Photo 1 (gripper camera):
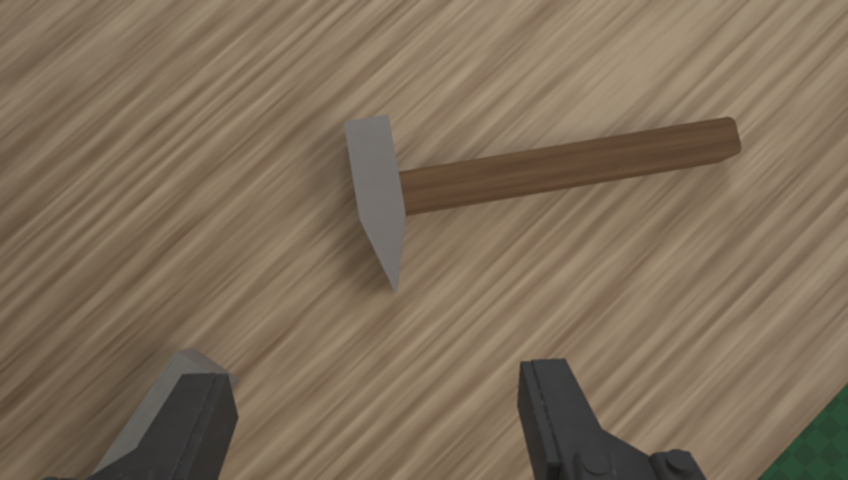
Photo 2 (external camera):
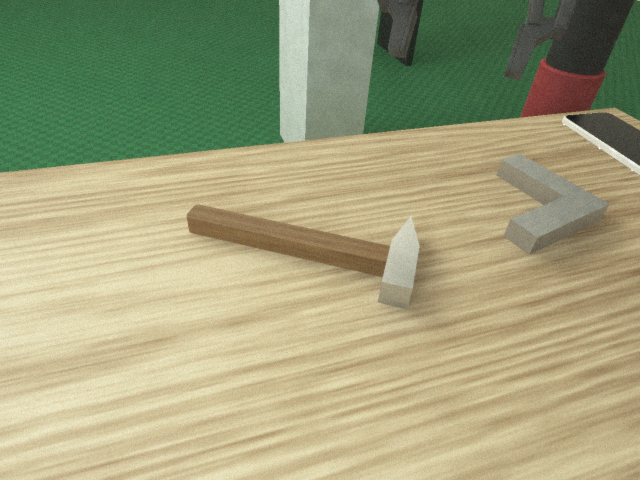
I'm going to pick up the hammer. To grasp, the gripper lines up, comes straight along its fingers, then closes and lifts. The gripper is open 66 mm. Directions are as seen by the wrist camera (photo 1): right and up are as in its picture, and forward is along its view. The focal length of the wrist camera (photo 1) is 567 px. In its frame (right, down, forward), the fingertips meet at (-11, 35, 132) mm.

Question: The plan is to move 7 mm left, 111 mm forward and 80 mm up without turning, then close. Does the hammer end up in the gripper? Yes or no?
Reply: No

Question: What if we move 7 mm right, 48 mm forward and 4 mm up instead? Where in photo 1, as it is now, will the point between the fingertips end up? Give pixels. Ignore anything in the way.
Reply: (412, 337)

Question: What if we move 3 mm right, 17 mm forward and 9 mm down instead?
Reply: (395, 407)

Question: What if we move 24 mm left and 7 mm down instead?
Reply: (272, 417)

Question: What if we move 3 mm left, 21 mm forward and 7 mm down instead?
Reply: (372, 396)
